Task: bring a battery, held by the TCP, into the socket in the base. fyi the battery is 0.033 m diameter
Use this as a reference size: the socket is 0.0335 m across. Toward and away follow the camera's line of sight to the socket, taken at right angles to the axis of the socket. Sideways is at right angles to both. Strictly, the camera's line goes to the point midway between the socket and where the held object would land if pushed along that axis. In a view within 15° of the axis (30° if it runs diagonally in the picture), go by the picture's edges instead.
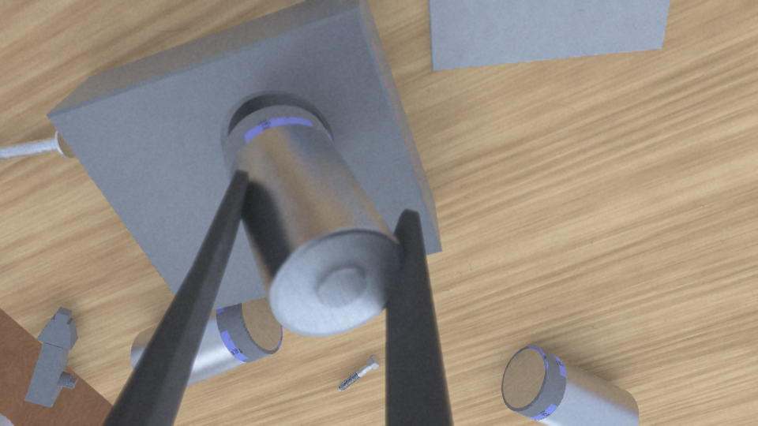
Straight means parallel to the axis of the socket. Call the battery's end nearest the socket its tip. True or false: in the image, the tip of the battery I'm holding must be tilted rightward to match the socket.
True
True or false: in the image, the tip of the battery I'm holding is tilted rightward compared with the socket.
False
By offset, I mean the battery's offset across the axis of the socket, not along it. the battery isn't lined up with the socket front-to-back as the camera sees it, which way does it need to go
back, away from the camera
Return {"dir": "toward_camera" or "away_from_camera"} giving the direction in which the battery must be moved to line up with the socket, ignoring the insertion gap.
{"dir": "away_from_camera"}
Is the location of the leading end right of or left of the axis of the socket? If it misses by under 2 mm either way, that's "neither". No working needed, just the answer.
neither
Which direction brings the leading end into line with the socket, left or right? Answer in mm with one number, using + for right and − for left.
-0.9
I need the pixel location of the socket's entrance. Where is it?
[277, 143]
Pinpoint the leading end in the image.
[277, 153]
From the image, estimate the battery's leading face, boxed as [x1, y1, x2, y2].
[223, 104, 328, 198]
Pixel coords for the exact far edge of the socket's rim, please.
[265, 184]
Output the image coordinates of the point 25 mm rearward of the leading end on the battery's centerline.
[299, 198]
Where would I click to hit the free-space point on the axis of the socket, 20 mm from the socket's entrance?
[267, 174]
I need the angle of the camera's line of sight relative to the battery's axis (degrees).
33
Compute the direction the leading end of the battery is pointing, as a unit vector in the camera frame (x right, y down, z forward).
[-0.37, -0.56, 0.74]
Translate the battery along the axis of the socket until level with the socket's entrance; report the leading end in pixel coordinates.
[283, 134]
